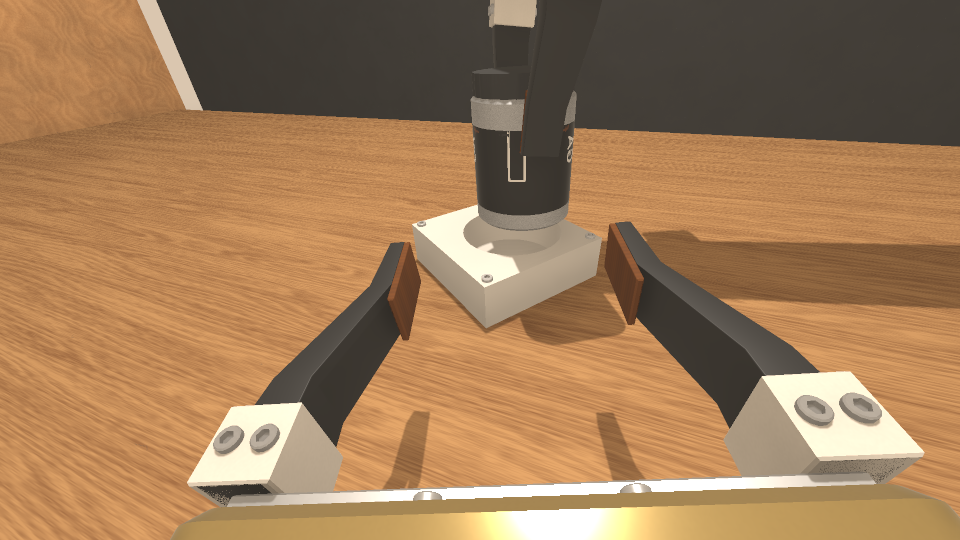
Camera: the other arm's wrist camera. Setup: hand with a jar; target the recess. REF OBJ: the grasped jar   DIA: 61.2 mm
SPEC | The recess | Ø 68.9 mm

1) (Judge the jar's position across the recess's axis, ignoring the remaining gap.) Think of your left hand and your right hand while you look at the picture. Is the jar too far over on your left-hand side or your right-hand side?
It's too far over on the right-hand side.
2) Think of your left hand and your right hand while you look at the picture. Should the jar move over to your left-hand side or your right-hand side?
It should move over to the left-hand side.
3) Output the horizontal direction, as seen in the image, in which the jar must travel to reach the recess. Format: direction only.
left
